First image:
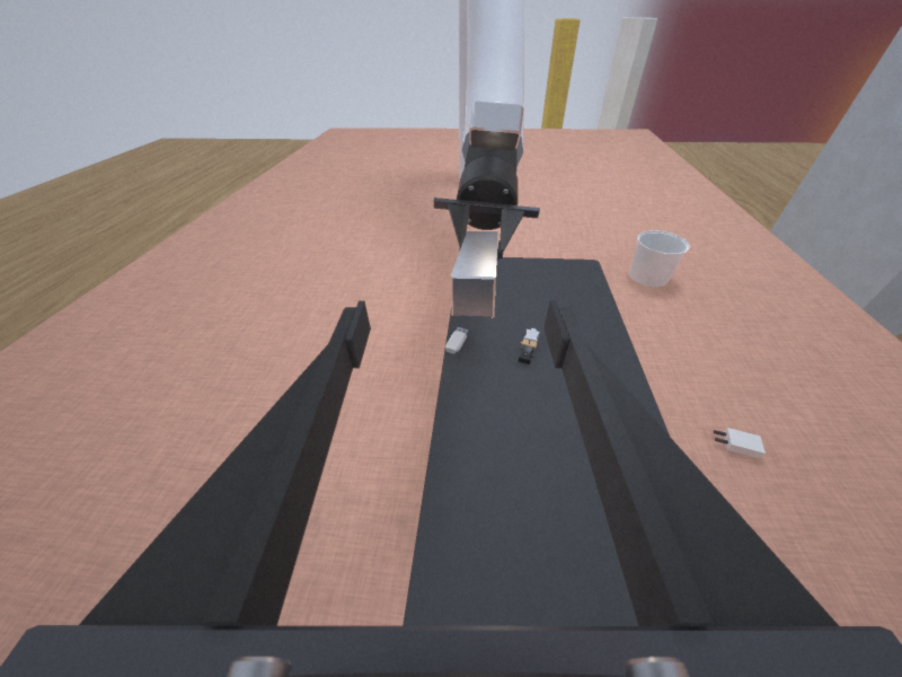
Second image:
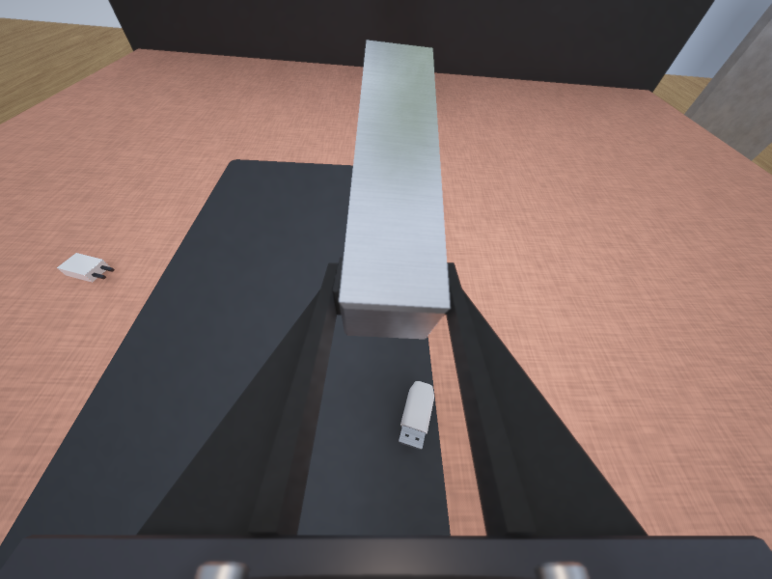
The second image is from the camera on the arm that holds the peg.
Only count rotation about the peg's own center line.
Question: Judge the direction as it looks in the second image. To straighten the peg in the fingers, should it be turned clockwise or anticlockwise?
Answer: Anticlockwise
